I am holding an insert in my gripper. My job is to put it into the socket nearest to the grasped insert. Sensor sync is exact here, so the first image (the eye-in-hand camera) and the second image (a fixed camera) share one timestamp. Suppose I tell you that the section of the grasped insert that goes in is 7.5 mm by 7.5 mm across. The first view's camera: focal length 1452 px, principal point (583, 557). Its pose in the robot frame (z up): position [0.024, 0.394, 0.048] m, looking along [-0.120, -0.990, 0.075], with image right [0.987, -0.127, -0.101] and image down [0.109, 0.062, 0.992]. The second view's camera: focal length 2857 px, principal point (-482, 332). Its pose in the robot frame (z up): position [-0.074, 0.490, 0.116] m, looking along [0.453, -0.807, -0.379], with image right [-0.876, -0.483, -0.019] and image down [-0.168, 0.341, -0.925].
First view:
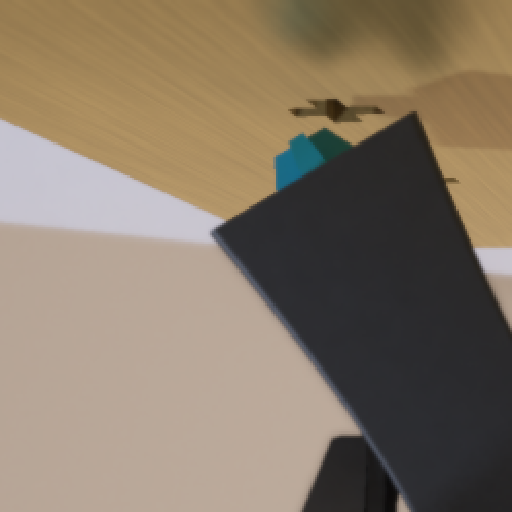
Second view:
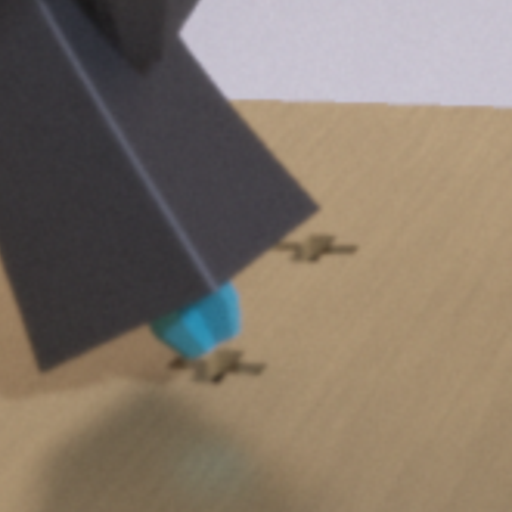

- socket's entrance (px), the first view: (335, 111)
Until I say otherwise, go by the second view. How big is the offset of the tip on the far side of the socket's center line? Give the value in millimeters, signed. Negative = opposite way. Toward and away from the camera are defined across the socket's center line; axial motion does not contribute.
-6
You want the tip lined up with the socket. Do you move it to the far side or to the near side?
far side
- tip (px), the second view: (213, 345)
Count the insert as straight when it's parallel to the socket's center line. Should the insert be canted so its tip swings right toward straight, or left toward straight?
Left
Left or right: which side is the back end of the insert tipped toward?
Left
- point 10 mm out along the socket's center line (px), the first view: (337, 228)
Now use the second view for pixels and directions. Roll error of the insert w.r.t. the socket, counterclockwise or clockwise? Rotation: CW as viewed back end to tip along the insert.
clockwise
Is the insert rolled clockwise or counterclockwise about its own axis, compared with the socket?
clockwise
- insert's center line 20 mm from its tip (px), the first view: (423, 353)
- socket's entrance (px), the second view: (216, 366)
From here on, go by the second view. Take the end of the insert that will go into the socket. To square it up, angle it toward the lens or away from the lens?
Away from the lens
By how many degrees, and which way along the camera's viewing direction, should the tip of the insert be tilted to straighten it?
12.9° away from the camera
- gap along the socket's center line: 4 mm
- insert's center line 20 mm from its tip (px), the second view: (90, 134)
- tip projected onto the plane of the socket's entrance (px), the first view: (300, 96)
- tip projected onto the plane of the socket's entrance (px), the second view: (214, 390)
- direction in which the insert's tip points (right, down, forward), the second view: [0.50, 0.87, -0.01]
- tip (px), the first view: (301, 144)
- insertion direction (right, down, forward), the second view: [0.11, 0.94, 0.33]
